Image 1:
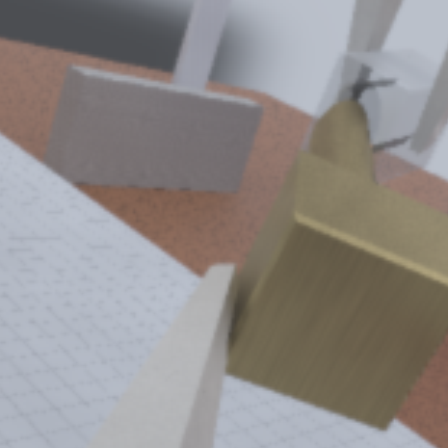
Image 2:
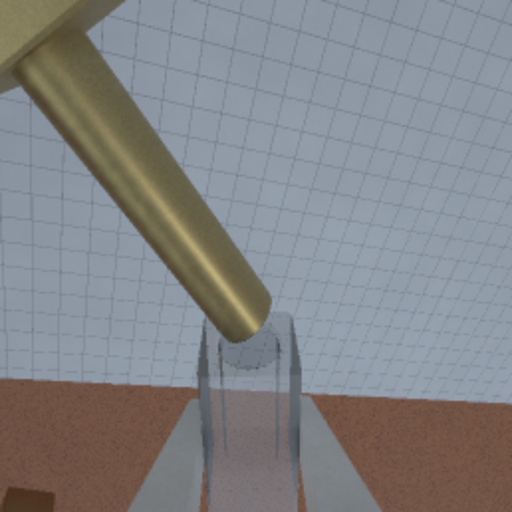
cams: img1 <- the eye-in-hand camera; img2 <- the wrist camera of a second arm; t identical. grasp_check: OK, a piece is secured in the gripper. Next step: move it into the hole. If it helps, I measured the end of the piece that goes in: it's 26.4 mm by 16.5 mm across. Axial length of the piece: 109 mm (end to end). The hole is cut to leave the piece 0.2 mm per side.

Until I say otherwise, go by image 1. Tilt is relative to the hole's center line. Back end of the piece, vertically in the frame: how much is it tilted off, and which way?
18.7°, down
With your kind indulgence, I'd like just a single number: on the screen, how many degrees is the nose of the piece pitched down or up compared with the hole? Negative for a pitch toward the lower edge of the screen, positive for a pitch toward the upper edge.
+18.7°
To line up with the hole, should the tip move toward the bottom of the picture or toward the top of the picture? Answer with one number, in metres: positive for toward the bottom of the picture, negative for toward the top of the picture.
-0.004
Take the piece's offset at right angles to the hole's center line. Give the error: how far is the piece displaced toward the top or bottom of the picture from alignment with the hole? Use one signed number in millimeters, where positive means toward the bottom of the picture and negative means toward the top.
+4 mm
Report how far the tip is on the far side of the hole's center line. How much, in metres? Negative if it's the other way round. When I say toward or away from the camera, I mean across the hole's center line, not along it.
0.003
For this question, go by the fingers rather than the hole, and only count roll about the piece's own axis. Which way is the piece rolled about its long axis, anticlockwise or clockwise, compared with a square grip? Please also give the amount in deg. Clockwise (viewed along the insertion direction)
clockwise, 27.2 degrees
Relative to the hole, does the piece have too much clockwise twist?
Yes.
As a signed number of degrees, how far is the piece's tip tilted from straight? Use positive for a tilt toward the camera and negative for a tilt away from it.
-26.8°
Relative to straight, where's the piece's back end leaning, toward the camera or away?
It's leaning toward the camera.
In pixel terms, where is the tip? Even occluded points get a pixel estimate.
[337, 137]
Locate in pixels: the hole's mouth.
[352, 122]
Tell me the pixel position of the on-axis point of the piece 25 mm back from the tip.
[338, 167]
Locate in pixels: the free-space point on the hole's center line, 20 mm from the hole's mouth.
[319, 129]
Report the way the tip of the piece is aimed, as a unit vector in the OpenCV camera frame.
[-0.06, -0.42, 0.90]
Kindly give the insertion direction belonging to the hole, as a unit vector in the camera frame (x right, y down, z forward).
[0.45, -0.20, 0.87]
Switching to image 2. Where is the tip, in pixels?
[247, 315]
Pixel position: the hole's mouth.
[248, 341]
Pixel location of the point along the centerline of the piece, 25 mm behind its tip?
[193, 244]
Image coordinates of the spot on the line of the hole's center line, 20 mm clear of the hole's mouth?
[247, 273]
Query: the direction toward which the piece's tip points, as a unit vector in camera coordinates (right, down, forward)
[0.52, 0.69, 0.50]
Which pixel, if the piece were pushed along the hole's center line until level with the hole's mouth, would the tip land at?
[248, 333]
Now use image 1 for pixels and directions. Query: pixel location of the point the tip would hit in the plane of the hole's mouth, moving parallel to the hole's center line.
[346, 135]
